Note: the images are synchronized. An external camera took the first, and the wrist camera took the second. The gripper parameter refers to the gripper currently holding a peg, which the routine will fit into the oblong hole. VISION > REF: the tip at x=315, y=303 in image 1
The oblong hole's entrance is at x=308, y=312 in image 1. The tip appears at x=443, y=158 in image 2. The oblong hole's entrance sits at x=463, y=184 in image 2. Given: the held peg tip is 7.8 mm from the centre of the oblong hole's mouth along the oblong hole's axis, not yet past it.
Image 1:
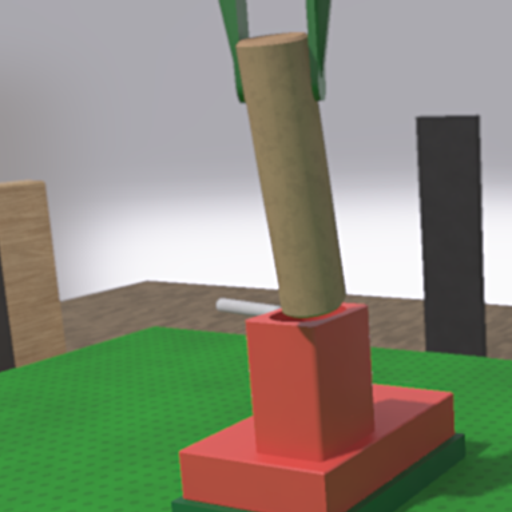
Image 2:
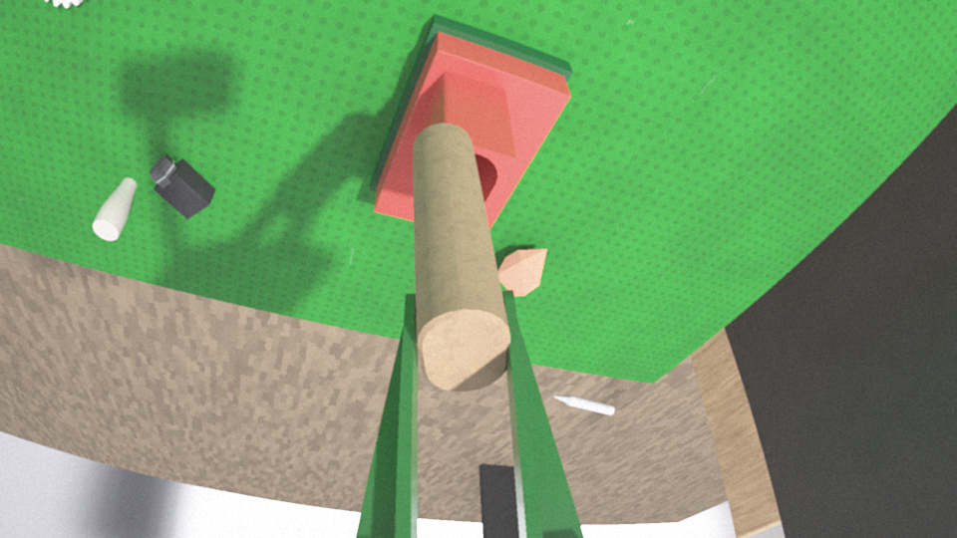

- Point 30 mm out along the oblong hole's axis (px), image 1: x=303, y=238
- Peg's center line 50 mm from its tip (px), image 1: x=294, y=173
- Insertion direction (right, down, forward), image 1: [0.03, 0.97, 0.22]
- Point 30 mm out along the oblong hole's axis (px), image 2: x=465, y=236
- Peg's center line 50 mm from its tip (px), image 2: x=451, y=238
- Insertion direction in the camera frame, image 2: [-0.05, -0.77, 0.64]
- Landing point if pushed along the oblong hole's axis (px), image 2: x=443, y=146
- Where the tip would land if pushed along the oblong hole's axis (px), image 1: x=316, y=324

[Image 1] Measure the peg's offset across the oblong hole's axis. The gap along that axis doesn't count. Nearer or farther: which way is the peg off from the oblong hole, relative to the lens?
Nearer

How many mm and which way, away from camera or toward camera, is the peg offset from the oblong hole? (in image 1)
22 mm toward the camera.

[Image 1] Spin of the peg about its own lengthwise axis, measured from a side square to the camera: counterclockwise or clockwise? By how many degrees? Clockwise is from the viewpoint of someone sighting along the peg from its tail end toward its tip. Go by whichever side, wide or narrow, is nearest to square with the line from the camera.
Clockwise, 13 deg

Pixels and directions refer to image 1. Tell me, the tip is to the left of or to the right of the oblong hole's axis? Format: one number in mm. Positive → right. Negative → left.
3

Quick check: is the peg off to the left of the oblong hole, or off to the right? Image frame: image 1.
It's off to the right.

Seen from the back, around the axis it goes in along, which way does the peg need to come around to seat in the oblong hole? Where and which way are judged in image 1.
Clockwise

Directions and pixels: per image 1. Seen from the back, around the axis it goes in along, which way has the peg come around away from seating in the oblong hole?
Counterclockwise

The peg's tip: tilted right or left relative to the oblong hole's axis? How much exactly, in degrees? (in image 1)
Right, 5 deg

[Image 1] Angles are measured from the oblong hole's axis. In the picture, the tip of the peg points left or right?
right

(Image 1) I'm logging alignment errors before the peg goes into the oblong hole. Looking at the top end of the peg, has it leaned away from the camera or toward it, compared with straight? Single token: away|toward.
toward

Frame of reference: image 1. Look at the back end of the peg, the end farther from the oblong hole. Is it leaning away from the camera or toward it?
Toward it
